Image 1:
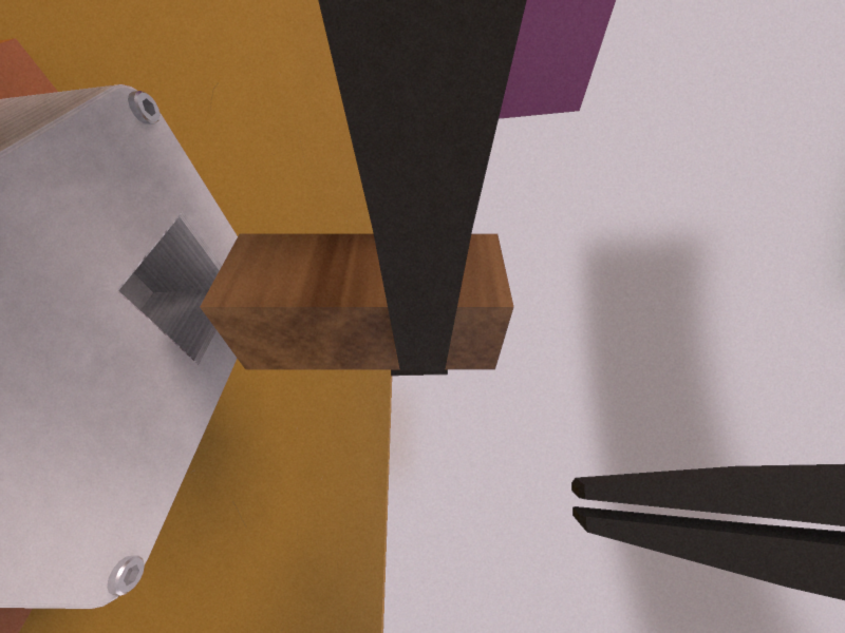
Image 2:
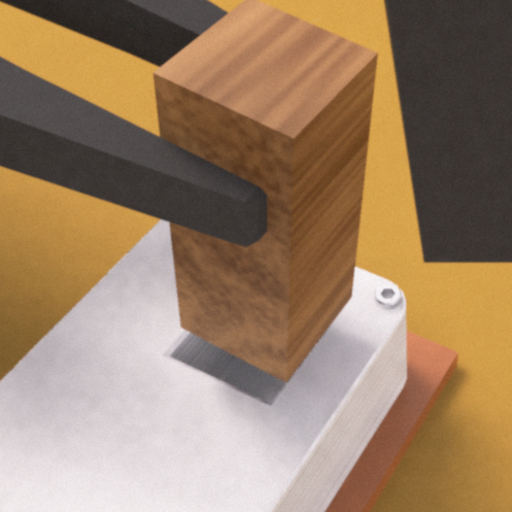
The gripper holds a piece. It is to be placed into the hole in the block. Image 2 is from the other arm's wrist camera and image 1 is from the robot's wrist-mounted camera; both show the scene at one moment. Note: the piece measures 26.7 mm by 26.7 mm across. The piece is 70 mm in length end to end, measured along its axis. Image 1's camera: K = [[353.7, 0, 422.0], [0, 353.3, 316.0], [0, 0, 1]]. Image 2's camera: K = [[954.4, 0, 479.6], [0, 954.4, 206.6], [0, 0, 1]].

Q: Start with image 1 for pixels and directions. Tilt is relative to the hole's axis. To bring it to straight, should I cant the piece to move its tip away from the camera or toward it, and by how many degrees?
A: Tip away from the camera, 6°

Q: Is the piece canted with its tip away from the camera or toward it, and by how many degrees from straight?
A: Tip toward the camera, 6°

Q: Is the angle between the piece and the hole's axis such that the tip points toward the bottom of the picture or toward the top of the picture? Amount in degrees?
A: 3 degrees up

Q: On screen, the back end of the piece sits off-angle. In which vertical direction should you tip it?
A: Up

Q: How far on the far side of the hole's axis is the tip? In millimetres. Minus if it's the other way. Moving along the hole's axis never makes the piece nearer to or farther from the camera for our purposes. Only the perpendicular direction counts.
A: 4

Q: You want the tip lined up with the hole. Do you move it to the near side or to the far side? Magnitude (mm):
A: 4 mm to the near side

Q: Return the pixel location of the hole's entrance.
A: x=190, y=289

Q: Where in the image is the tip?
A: x=242, y=302

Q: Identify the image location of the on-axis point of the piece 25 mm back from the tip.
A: x=332, y=302

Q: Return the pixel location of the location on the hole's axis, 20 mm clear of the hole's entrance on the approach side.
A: x=260, y=285

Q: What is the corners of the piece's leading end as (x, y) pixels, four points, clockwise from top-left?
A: x=239, y=233, x=271, y=300, x=245, y=369, x=199, y=306

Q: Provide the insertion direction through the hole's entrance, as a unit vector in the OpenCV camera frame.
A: [-0.99, 0.04, 0.11]

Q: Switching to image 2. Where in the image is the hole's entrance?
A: x=253, y=332

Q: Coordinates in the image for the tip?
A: x=268, y=311

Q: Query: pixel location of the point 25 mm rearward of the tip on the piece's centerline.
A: x=269, y=238

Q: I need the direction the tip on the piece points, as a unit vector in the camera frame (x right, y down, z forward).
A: [-0.16, 0.68, 0.72]

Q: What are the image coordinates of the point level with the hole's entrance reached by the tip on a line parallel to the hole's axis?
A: x=274, y=343

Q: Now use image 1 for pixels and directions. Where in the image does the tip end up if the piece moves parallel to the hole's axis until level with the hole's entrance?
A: x=202, y=304

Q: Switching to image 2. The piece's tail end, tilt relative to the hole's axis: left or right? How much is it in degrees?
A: 6 degrees right

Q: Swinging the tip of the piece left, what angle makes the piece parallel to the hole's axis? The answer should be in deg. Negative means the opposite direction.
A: -6
